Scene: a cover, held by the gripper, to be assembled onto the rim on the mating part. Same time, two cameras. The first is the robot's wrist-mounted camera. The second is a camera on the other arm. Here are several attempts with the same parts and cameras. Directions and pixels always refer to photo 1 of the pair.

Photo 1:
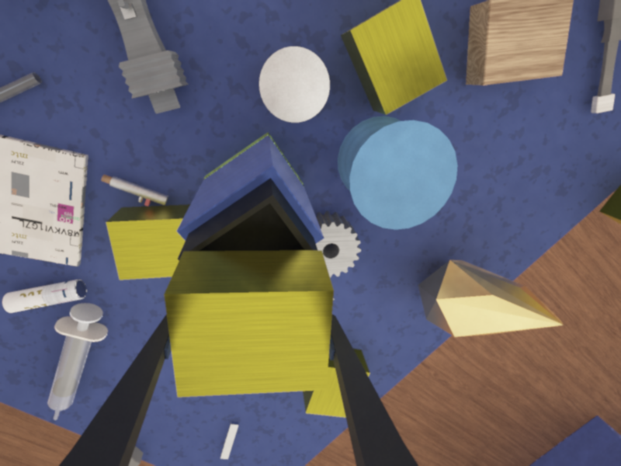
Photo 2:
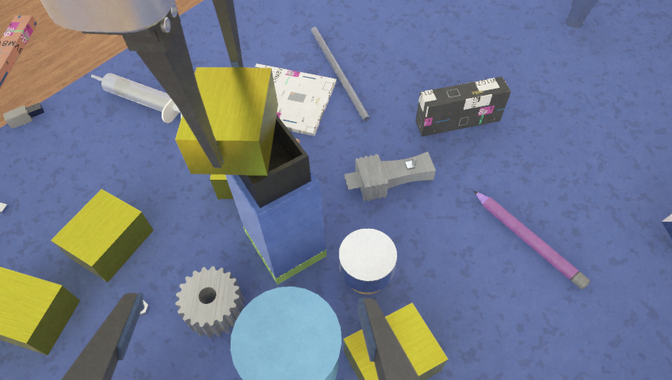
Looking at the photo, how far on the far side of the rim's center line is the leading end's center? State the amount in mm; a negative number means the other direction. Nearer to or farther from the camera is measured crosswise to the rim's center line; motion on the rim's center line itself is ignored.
+13
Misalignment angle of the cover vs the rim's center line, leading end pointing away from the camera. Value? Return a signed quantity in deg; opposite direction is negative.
-0.8
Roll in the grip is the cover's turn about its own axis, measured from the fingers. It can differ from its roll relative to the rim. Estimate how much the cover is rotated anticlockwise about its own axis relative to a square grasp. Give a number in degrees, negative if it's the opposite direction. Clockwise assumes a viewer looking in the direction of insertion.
+3.4
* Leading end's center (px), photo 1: (254, 297)
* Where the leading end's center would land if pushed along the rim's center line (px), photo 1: (255, 289)

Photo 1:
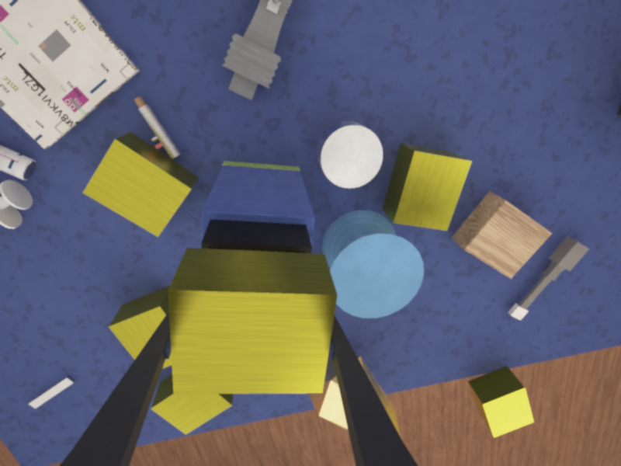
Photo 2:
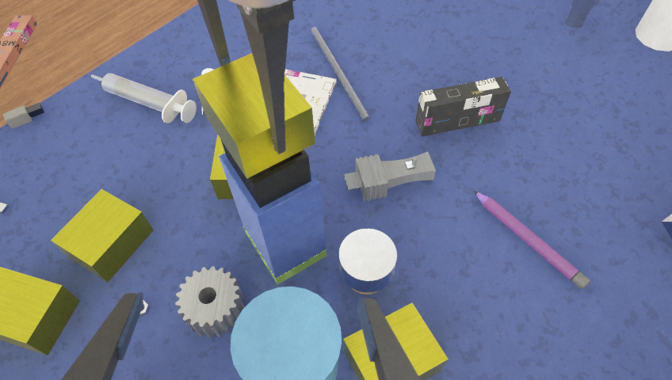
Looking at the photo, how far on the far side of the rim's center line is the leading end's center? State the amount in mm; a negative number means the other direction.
0
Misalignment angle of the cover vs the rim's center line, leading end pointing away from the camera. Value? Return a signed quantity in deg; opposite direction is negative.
0.0
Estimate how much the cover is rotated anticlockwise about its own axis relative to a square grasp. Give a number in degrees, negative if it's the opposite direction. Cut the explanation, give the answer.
0.0
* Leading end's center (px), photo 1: (255, 297)
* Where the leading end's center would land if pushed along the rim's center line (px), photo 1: (255, 281)

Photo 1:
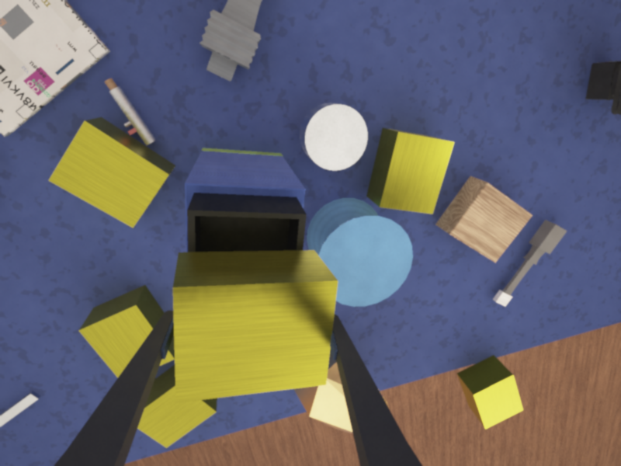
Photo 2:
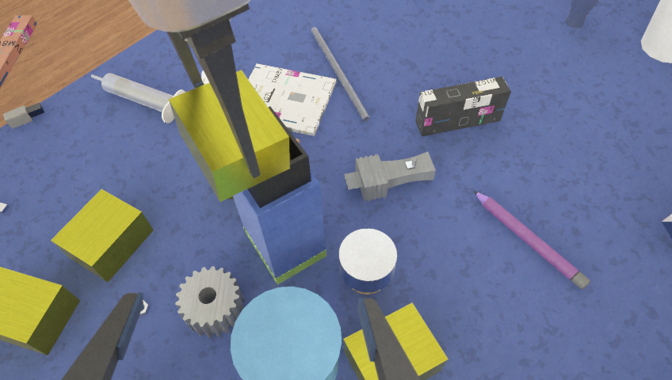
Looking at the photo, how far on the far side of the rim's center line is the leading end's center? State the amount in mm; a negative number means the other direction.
+17
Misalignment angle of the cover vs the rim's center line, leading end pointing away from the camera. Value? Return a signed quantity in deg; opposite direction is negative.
+2.5
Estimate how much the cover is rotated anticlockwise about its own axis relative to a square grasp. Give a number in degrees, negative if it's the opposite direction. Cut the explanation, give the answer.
+0.4
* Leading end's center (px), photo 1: (247, 299)
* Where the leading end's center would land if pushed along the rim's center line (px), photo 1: (247, 292)
